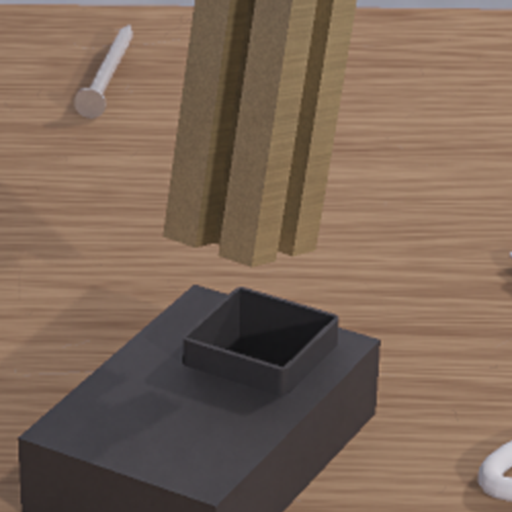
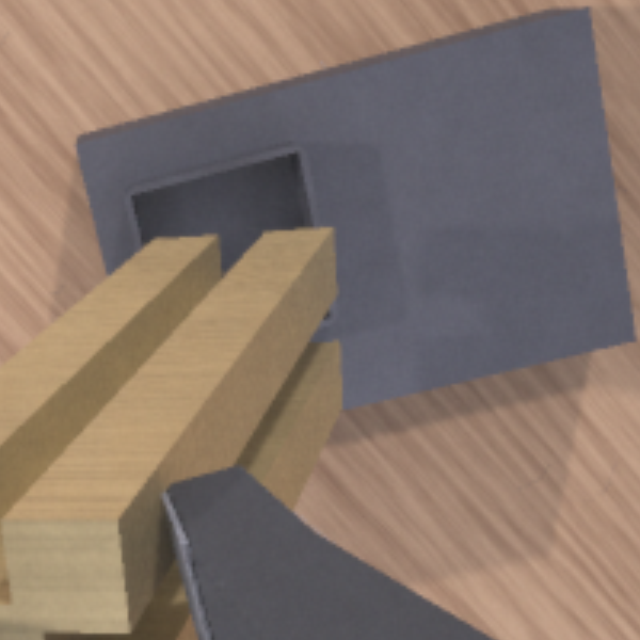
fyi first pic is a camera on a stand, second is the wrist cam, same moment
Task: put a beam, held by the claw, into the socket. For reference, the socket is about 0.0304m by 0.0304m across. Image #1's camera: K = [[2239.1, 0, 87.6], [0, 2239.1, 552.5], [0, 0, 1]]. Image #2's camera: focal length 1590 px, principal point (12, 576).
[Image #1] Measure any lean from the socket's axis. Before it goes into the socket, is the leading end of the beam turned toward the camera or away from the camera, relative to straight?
toward
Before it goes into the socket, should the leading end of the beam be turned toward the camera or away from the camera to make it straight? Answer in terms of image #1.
away
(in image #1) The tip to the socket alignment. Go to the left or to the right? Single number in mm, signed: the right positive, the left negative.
6.5
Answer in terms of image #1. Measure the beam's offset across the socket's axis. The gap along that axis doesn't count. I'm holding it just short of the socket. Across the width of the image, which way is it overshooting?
To the left.
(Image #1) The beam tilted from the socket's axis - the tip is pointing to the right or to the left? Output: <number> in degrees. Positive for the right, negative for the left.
-7.0
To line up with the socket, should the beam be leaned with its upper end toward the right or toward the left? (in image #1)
Its upper end should be leaned toward the left.
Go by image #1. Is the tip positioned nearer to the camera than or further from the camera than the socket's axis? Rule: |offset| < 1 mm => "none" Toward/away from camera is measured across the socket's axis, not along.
further
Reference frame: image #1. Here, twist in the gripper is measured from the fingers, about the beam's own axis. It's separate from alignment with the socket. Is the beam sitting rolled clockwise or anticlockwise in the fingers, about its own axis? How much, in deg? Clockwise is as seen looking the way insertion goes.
clockwise, 9.0°
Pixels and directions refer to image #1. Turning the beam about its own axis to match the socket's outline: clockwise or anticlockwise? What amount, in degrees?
anticlockwise, 8.1°
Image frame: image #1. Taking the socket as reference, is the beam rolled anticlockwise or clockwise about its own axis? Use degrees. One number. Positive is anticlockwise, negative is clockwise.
-8.1
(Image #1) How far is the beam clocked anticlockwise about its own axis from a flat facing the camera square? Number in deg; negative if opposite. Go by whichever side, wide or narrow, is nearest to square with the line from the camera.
-34.0
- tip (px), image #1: (239, 243)
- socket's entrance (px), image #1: (261, 327)
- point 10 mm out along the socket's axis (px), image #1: (262, 295)
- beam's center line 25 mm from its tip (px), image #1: (253, 153)
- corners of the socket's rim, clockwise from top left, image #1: (185, 337), (240, 288), (335, 316), (283, 367)
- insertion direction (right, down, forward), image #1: [0.02, 0.80, 0.61]
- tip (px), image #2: (248, 322)
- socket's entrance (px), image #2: (232, 257)
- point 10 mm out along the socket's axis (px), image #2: (235, 265)
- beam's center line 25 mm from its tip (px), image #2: (217, 362)
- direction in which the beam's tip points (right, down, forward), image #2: [0.32, -0.38, 0.87]
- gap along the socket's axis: 23.8 mm
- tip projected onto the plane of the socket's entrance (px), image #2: (239, 298)
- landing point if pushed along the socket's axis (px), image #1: (237, 319)
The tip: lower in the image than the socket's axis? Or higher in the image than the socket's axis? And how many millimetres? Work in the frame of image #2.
lower, 7.4 mm
